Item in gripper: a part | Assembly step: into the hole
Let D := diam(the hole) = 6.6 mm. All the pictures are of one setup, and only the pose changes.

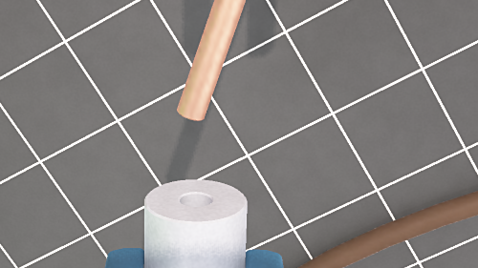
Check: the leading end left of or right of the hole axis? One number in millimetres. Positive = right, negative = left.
-1.4
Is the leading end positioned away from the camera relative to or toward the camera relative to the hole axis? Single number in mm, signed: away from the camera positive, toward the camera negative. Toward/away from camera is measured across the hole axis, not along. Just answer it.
3.5
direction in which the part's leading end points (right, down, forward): [-0.32, 0.92, 0.21]

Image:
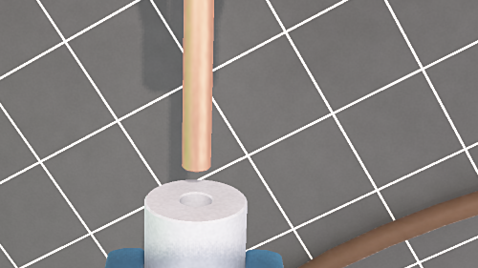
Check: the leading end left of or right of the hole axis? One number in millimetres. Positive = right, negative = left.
0.0
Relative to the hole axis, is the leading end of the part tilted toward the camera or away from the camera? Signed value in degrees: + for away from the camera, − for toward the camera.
0
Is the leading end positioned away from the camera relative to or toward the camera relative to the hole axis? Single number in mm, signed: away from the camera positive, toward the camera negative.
0.0
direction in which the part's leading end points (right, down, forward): [-0.02, 0.97, 0.22]

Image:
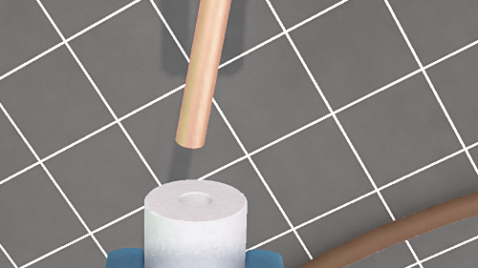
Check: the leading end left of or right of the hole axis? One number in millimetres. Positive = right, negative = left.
-1.5
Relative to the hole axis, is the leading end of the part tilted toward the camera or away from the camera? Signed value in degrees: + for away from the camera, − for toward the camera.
1
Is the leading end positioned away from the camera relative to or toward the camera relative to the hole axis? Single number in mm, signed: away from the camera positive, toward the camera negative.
1.2
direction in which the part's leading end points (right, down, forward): [-0.18, 0.96, 0.23]

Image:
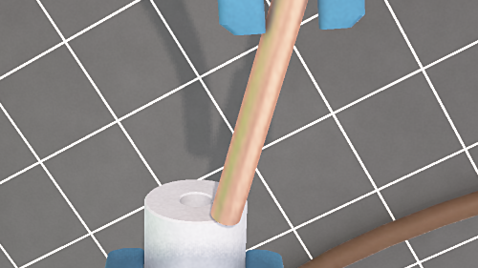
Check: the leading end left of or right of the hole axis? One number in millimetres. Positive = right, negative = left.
5.9
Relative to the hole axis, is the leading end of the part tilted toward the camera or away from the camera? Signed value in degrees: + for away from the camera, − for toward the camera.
12
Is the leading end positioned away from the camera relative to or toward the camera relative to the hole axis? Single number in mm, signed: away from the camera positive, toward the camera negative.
-9.5
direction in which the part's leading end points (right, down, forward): [-0.23, 0.88, 0.42]

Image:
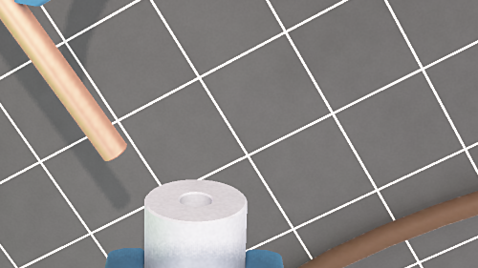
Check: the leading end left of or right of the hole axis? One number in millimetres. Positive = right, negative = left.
-16.5
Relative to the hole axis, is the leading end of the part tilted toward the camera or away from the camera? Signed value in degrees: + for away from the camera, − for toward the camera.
1
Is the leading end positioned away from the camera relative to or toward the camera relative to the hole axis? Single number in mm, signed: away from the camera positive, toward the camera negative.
10.8
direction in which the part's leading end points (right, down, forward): [0.53, 0.81, 0.24]
